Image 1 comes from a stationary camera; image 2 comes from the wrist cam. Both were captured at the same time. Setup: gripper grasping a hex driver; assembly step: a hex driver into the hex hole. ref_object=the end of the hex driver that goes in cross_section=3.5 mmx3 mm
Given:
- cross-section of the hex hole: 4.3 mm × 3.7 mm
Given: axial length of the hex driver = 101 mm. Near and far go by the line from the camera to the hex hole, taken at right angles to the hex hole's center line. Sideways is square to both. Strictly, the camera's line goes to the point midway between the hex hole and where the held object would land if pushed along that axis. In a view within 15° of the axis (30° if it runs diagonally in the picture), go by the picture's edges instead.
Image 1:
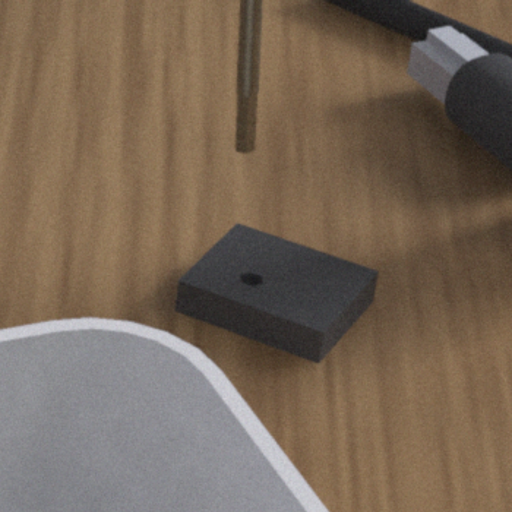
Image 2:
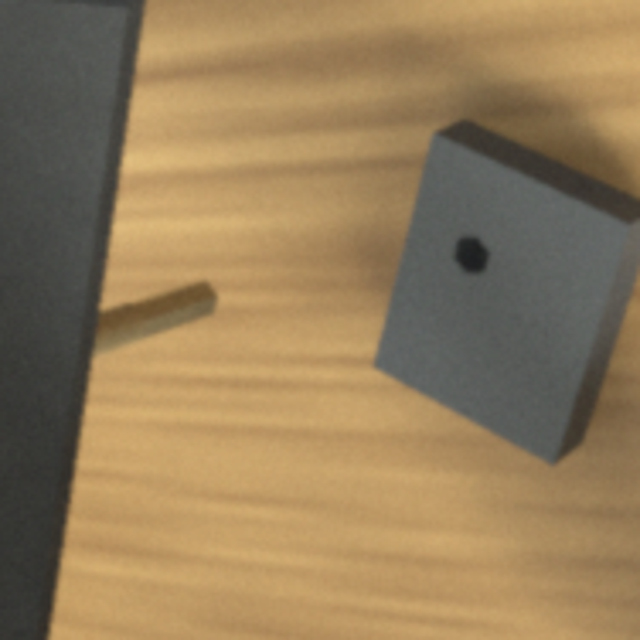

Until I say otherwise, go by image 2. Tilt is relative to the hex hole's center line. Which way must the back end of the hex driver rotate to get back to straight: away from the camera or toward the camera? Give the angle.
Away from the camera, 3°
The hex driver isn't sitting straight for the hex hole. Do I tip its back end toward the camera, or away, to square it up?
Away
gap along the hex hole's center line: 30 mm
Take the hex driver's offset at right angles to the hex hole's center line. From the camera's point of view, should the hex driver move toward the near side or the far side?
Toward the near side.
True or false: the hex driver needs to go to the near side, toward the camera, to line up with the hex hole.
True
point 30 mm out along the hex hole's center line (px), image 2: (290, 350)
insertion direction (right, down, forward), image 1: [-0.02, 0.79, 0.61]
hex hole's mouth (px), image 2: (471, 255)
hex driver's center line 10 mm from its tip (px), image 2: (131, 322)
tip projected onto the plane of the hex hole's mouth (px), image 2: (390, 211)
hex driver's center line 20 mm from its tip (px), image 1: (250, 32)
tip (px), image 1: (244, 149)
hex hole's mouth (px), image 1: (251, 279)
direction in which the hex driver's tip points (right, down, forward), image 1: [0.05, 0.82, 0.57]
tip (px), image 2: (204, 297)
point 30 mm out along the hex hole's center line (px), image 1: (273, 123)
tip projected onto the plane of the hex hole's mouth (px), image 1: (223, 305)
